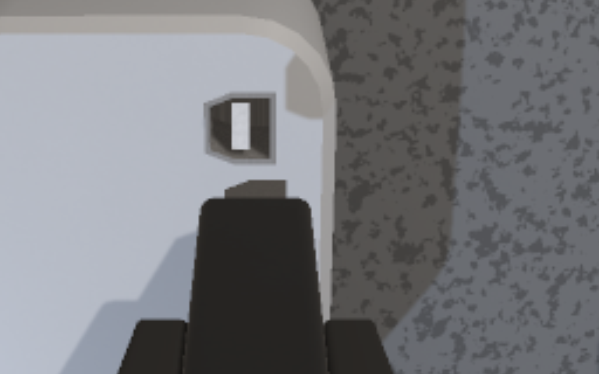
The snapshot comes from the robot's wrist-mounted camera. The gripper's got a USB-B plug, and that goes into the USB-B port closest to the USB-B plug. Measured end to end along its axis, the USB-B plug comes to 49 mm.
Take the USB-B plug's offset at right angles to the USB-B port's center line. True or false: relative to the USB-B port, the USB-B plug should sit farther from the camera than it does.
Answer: False
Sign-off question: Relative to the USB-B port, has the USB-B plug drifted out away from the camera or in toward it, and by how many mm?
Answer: Out away from the camera, 6.5 mm
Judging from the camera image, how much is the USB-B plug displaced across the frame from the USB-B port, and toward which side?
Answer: 2.1 mm toward the right
